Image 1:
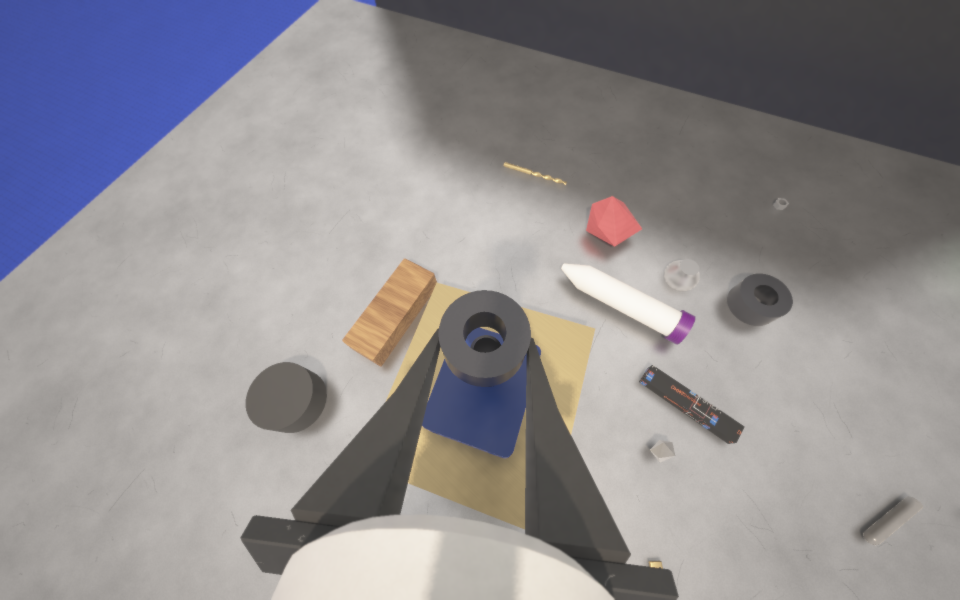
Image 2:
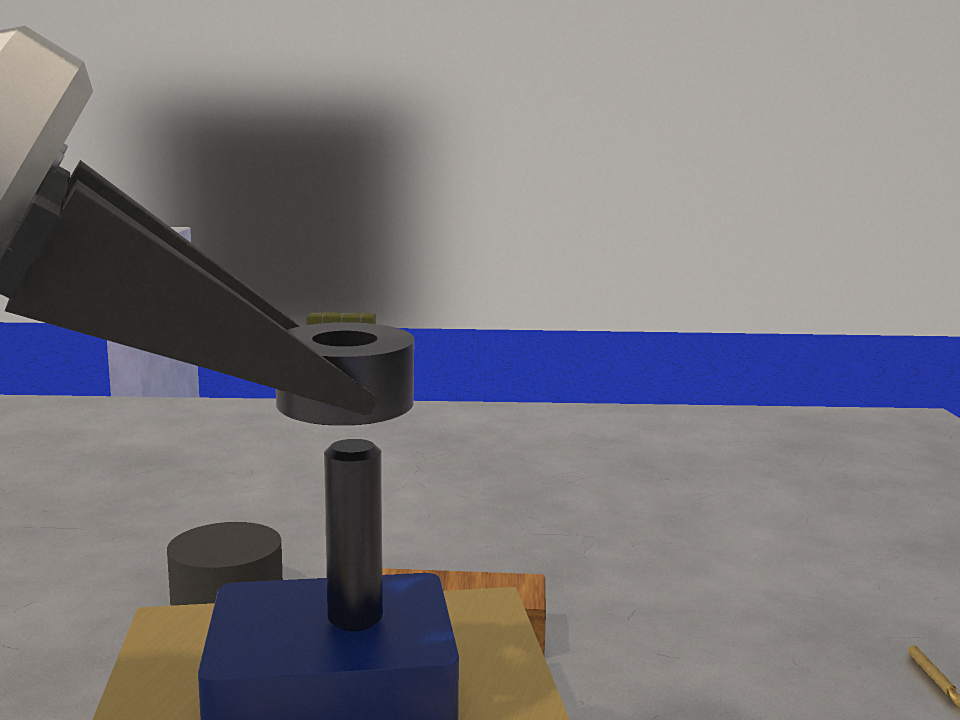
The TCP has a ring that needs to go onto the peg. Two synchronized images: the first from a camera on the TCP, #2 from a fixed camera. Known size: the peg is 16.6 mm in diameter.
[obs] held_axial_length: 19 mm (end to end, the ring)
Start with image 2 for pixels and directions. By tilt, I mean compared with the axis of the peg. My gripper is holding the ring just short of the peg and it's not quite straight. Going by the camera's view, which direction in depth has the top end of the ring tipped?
Toward the camera
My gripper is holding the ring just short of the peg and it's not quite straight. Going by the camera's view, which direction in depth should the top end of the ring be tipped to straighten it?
Away from the camera
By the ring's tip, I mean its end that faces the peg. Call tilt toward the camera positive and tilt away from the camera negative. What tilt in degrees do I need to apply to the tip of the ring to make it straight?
+2°
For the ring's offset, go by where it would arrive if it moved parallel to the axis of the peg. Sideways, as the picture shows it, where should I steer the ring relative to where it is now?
Further right
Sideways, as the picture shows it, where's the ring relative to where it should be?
Too far left
